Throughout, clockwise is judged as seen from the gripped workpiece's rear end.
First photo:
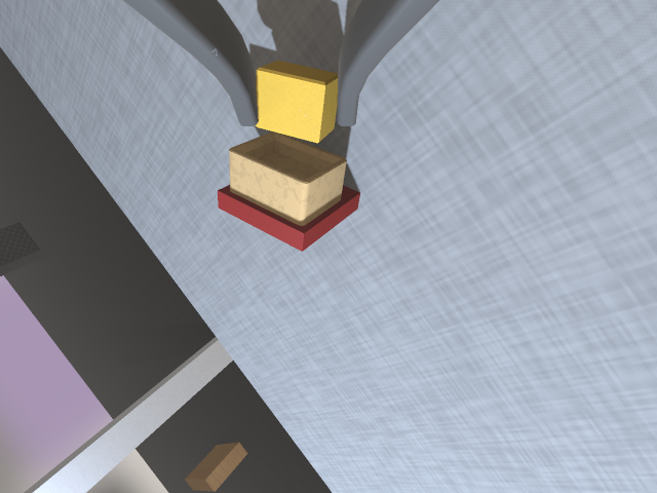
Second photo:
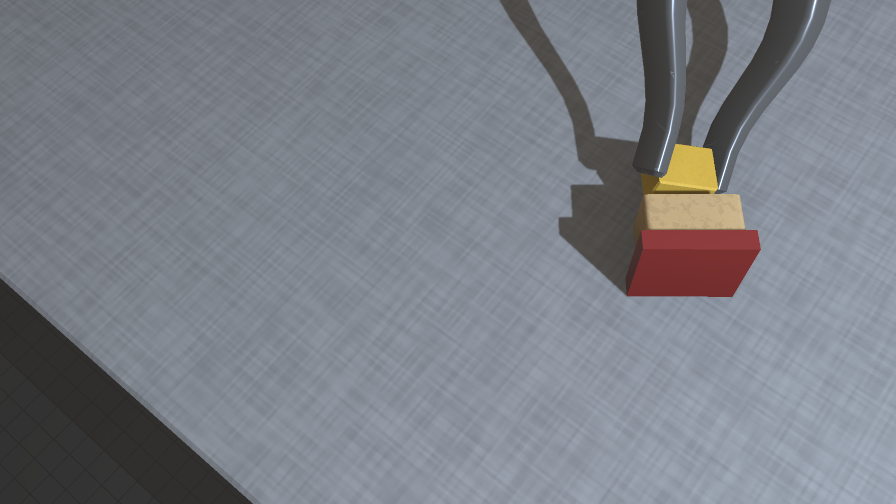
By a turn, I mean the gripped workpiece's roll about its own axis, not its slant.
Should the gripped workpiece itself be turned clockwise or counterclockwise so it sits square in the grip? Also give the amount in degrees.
Counterclockwise, 20 degrees
